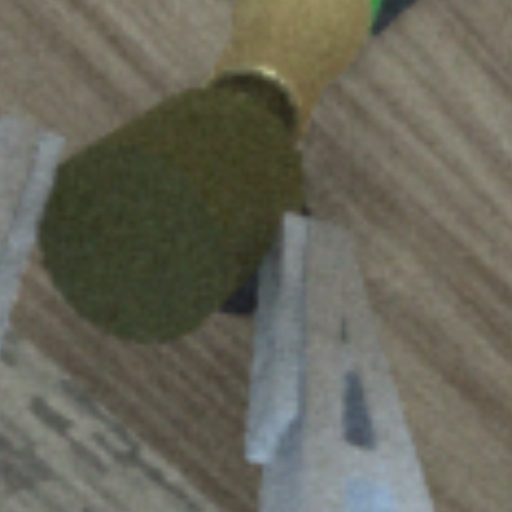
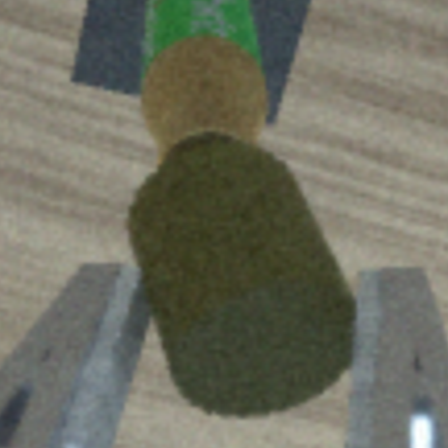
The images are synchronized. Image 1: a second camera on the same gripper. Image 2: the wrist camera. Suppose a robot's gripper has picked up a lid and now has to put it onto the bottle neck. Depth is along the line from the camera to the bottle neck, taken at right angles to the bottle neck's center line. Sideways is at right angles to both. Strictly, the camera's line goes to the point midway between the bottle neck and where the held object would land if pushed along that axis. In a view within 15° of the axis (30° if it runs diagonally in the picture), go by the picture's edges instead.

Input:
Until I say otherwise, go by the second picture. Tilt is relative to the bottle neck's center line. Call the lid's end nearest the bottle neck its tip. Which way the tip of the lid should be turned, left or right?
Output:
It should be turned to the right.

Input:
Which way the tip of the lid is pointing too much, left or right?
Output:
It points too much to the left.

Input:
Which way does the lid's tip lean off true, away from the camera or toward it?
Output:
Toward

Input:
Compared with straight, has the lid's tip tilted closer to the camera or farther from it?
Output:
Closer to the camera.

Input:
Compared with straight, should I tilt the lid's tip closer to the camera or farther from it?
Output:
Farther from the camera.

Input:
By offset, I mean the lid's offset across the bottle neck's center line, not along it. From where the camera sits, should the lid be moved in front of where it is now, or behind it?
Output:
behind
